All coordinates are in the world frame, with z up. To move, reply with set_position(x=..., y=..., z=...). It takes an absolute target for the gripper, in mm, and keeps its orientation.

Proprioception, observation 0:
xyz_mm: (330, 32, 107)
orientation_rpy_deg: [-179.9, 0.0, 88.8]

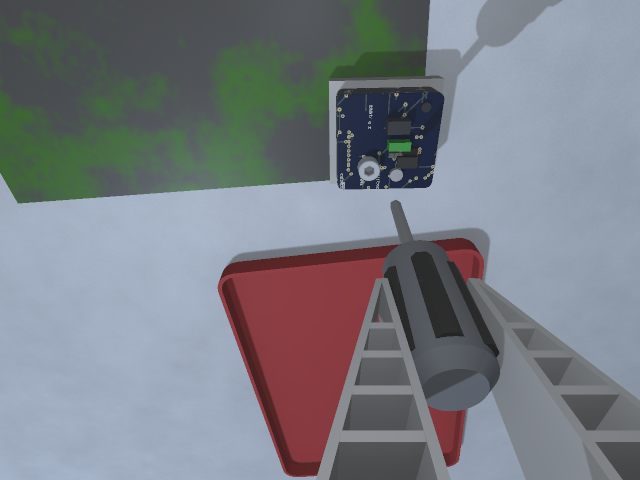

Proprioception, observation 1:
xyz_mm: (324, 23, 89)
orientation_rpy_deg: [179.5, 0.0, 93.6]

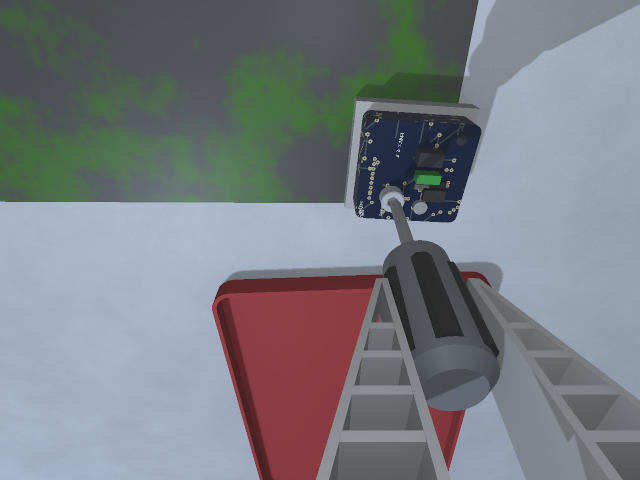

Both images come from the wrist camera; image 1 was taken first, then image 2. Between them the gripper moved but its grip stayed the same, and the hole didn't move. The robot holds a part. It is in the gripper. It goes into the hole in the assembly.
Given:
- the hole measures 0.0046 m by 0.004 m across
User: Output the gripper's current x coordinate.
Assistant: 324 mm
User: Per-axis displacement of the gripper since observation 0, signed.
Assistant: (-6, -9, -18)
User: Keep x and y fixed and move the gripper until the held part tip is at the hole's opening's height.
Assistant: set_position(x=324, y=23, z=82)
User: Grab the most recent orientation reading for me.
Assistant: [179.5, 0.0, 93.6]
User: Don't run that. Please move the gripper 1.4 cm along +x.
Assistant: set_position(x=338, y=23, z=89)
